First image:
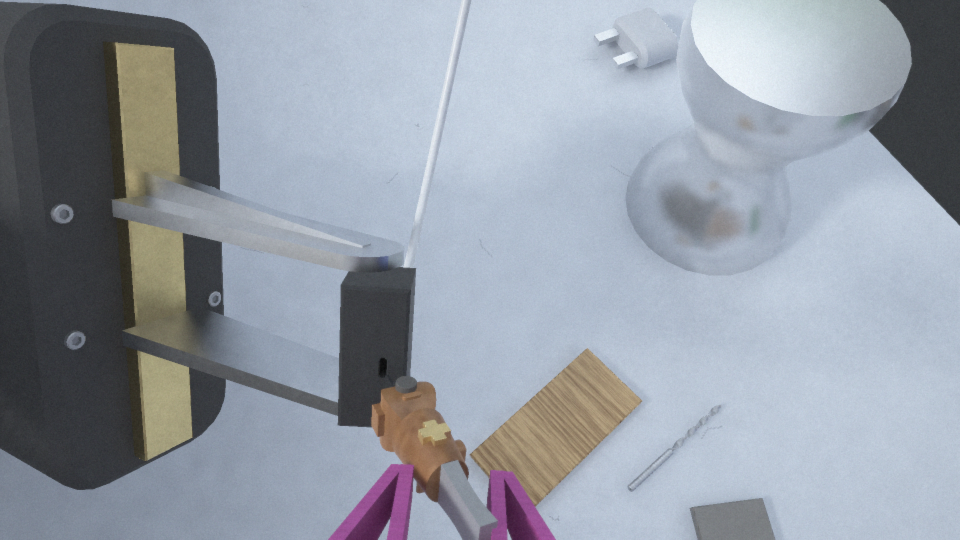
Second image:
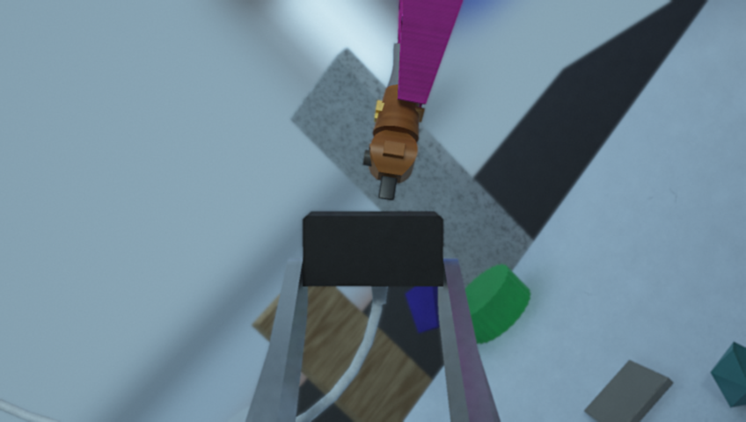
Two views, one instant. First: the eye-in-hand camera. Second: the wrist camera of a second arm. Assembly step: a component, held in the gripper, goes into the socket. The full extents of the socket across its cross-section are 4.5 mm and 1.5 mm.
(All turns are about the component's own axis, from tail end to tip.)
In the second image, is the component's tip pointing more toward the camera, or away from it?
Toward
